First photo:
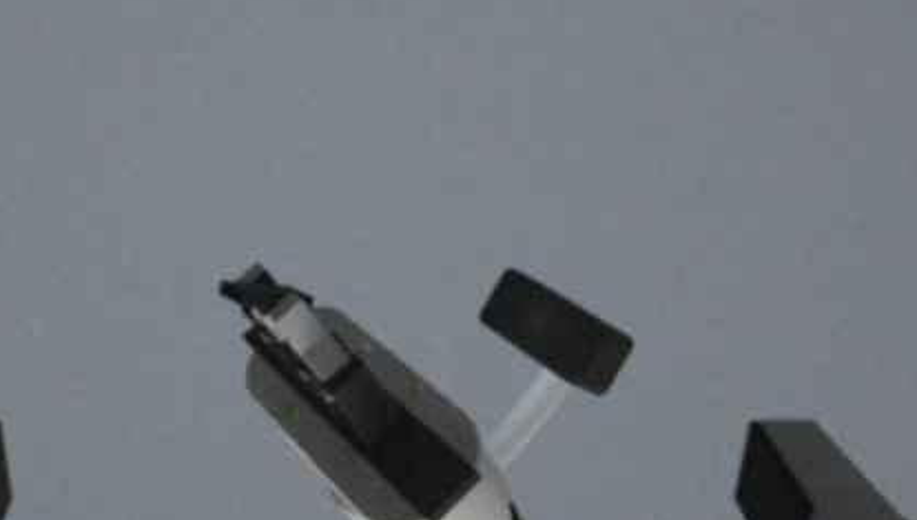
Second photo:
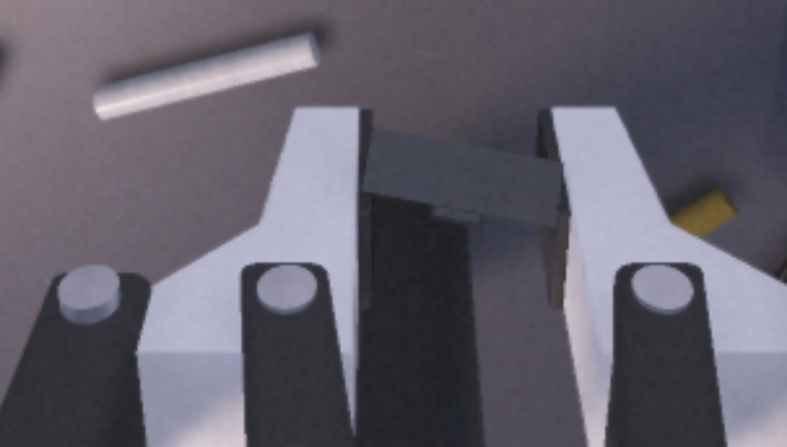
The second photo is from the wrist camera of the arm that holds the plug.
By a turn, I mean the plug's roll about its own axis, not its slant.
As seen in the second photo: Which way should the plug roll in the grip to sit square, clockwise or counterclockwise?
counterclockwise
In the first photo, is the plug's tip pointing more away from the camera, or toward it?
toward
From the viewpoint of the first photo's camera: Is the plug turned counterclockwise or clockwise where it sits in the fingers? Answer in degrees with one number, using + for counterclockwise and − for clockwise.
10
